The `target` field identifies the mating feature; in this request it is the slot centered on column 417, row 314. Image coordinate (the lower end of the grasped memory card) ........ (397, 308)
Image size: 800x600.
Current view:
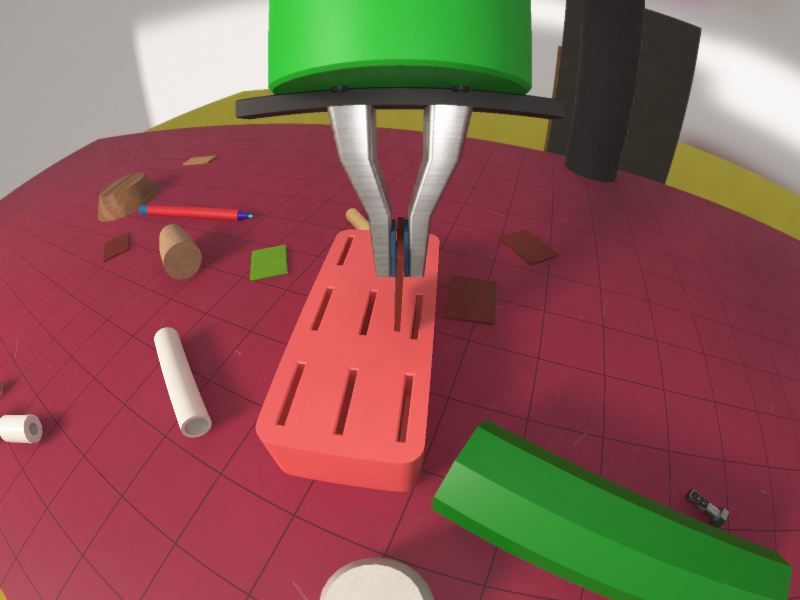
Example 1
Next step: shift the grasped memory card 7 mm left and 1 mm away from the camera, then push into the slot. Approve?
No. That move goes the wrong way. Swing the grasped memory card's top 3° left, pivoting on its bottom. Roll it 7° clockwise, as seen from its top. Move the grasped memory card 7 mm right and 1 mm away from the camera. Then slide it straight in.
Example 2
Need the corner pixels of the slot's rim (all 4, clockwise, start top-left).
(416, 293), (422, 293), (417, 338), (410, 338)
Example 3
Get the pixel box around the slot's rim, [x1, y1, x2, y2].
[410, 293, 422, 338]
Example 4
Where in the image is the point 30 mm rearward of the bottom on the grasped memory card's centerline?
(400, 239)
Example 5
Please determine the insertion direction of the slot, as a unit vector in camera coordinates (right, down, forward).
[0.00, 0.74, 0.67]
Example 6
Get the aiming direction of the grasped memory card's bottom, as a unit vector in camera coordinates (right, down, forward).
[-0.04, 0.75, 0.67]
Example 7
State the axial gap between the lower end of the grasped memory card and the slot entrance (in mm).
4 mm
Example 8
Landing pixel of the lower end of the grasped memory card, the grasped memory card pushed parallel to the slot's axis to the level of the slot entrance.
(397, 315)
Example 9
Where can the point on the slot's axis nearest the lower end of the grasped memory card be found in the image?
(417, 307)
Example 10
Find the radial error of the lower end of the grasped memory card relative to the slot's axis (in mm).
7 mm
